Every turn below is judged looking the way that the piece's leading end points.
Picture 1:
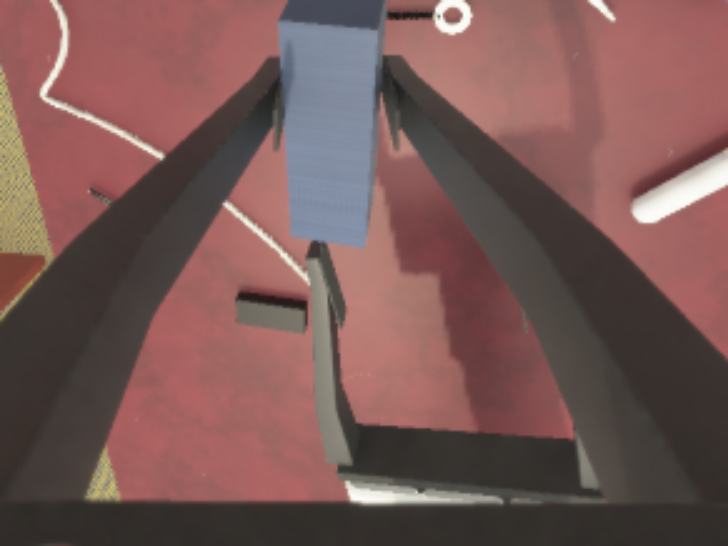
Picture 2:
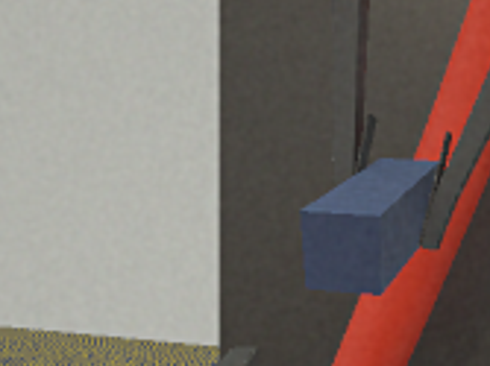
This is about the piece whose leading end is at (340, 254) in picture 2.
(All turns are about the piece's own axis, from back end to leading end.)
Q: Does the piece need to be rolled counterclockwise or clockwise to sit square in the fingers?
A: counterclockwise
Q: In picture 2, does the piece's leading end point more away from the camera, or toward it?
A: toward
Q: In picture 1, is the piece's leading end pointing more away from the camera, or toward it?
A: away
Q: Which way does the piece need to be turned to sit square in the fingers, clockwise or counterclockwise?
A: counterclockwise
